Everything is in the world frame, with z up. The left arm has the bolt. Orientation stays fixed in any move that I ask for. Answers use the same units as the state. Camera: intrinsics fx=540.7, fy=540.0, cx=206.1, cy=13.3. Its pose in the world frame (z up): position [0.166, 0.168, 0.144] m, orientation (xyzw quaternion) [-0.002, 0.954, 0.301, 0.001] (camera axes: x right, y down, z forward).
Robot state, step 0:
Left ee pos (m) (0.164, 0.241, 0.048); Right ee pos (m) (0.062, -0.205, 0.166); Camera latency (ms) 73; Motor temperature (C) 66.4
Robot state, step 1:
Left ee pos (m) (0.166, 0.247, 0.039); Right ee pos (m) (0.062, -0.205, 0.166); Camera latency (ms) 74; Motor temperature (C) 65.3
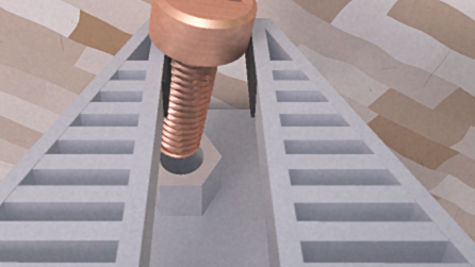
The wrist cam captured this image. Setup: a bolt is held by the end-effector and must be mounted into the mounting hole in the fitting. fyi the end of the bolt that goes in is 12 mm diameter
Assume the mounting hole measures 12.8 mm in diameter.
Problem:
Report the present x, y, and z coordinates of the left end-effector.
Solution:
(0.166, 0.247, 0.039)
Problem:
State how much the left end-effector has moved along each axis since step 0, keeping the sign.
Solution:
(0.002, 0.006, -0.009)
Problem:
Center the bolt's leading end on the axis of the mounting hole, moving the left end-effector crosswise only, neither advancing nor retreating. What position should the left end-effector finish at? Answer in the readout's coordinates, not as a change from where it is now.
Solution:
(0.166, 0.247, 0.031)
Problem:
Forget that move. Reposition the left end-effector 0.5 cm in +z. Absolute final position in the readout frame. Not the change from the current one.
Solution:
(0.166, 0.247, 0.044)
